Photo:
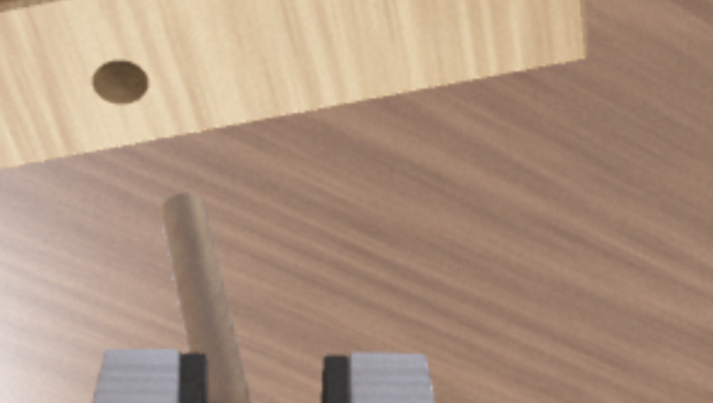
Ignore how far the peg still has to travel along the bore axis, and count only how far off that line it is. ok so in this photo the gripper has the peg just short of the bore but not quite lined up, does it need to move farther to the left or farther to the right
farther to the left
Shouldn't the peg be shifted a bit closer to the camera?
No
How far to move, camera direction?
2 mm away from the camera.
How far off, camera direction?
2 mm too close to the camera.
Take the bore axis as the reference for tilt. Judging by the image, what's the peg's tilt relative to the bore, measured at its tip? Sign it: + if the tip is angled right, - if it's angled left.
-9°
